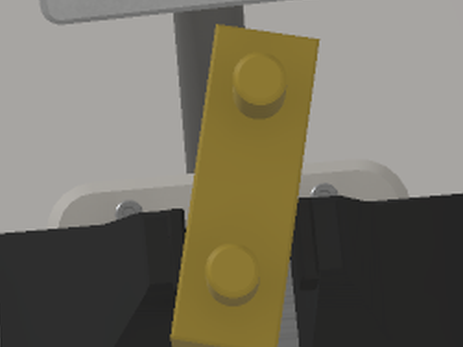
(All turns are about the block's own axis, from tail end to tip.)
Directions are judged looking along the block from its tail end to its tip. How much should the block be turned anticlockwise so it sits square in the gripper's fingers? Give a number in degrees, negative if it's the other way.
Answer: -14

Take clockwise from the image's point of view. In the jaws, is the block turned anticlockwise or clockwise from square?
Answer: Clockwise
